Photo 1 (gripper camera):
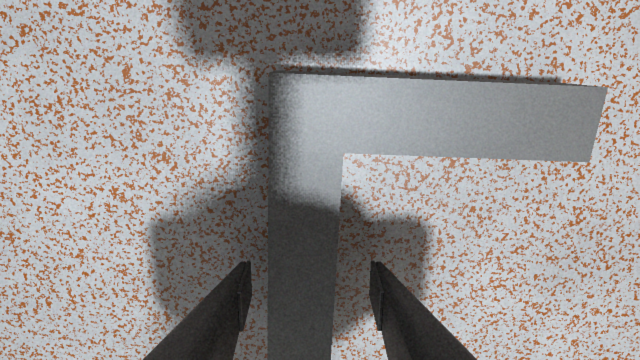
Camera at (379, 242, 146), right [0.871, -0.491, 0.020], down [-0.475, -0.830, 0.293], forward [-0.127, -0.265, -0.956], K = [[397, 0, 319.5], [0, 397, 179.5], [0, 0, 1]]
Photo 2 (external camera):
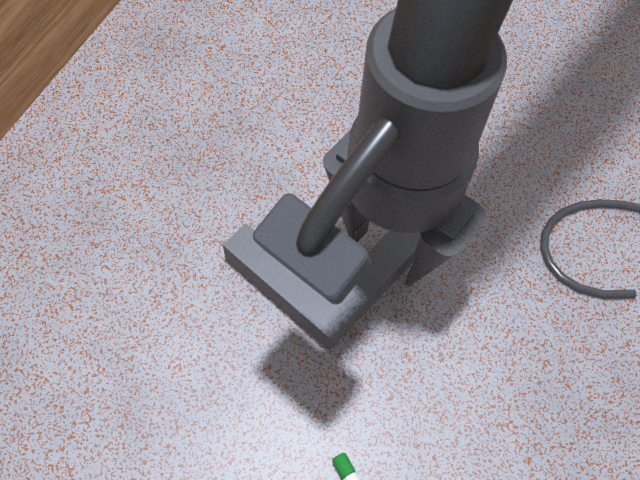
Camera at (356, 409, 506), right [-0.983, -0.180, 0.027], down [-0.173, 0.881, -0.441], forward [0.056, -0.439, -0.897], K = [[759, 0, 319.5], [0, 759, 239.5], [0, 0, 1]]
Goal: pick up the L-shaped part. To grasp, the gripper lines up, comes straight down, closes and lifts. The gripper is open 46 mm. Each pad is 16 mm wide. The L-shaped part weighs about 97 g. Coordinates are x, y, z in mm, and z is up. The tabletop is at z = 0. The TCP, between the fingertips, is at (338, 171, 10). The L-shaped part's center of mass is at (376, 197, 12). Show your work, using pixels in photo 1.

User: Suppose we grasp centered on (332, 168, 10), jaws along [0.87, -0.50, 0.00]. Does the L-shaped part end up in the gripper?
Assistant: Open fingertips: (243, 289) and (360, 289)
Their height above the table: 10 mm
Way in: clear.
The fingers overlap it by 15 mm from their tips.
Width at the pads: 23 mm
Once gripped, the pads press on it head-on.
Weight: about 97 g
Center of mass: (367, 177), 52 mm horizontally from the middle of where it's gripped
The pads can hold that.
Answer: Yes
